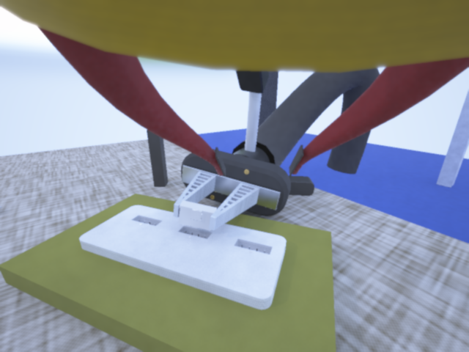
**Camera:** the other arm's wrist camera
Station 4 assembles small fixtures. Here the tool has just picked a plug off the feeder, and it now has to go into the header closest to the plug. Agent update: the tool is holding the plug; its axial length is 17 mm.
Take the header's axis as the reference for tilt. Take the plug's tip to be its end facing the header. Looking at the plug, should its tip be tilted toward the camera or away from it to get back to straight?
toward
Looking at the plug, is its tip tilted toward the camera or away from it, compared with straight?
away
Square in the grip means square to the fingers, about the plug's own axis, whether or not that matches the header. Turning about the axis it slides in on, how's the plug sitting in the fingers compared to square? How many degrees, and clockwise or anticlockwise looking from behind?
15 degrees anticlockwise
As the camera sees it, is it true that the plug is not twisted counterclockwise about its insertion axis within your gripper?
No
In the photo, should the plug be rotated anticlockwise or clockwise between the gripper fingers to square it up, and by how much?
It should be rotated 15° clockwise between the fingers.
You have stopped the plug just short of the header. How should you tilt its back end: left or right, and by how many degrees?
Left, 11°
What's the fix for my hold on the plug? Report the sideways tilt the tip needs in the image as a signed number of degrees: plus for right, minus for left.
11°
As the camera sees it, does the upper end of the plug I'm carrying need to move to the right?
No
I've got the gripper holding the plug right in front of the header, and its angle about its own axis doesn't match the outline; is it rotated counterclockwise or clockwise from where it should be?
It's rotated 17° counterclockwise from where it should be.
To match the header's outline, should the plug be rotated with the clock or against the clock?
with
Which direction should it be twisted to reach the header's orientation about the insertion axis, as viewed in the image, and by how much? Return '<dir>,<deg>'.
clockwise,17
